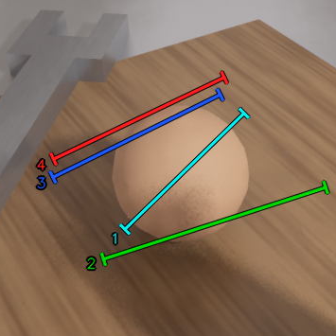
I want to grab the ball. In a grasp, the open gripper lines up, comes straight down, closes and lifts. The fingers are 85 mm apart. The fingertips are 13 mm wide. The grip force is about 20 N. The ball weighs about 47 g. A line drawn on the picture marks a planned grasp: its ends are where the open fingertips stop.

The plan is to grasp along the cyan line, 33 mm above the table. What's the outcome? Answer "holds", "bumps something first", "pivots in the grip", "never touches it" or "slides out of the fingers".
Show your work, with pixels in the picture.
Open fingertips: (124, 229) and (244, 113)
Way in: clear.
The fingers overlap it by 20 mm from their tips.
Width at the pads: 50 mm
Once gripped, the pads press on it about 10° from head-on.
Weight: about 47 g
Center of mass: (181, 173), 5 mm horizontally from the middle of where it's gripped
The pads can hold that.
Answer: holds
